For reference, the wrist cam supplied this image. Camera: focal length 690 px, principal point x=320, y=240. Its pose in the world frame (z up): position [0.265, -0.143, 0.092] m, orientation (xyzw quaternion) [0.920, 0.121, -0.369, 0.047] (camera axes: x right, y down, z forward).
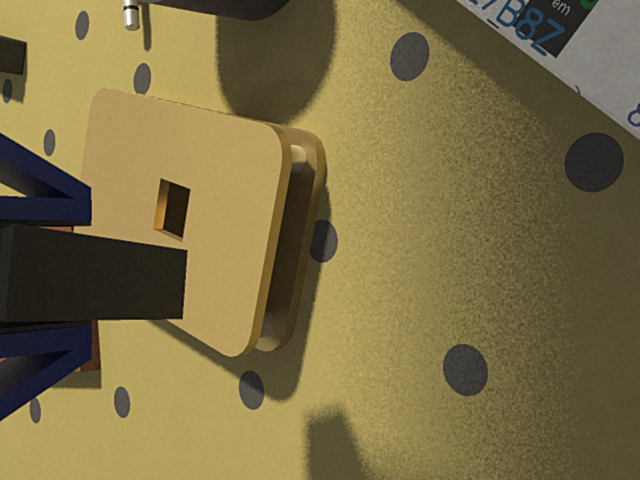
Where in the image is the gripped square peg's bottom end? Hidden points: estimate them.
x=159, y=283
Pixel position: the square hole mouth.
x=171, y=209
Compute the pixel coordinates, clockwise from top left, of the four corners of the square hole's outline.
x=160, y=177, x=190, y=189, x=182, y=242, x=152, y=229
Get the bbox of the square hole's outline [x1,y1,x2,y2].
[152, 177, 190, 242]
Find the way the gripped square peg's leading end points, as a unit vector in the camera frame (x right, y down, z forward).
[0.38, 0.10, 0.92]
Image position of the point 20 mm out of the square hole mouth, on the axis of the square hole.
x=78, y=205
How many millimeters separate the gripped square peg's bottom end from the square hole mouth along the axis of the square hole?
21.5 mm
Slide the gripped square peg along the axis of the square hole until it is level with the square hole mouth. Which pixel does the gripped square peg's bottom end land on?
x=264, y=277
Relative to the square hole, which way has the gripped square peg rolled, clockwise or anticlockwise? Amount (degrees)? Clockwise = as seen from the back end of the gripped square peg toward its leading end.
Anticlockwise, 15°
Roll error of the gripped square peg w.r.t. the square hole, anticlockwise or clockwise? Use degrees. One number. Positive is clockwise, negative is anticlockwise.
-15
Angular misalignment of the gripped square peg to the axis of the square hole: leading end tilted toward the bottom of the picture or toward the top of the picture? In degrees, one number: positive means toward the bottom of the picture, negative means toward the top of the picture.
6
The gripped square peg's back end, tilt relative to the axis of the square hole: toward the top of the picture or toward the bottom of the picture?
Up
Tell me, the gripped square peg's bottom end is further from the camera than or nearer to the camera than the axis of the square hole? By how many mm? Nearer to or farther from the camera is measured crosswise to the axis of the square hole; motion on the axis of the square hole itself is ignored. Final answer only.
Nearer, 28.5 mm
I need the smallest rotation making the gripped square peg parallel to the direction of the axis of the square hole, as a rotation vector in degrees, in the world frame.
[11, -19, 0]
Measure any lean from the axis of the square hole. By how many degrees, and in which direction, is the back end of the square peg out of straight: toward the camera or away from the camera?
21°, toward the camera
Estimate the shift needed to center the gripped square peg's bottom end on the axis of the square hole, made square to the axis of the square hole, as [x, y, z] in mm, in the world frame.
[-30.9, 5.1, 0.0]
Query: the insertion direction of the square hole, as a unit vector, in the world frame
[0.00, 0.00, -1.00]
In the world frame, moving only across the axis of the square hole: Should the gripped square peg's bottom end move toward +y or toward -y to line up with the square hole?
+y
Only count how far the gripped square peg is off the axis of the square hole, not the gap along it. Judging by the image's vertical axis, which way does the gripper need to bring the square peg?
Up
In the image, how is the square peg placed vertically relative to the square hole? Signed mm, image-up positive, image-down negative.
-12.9 mm
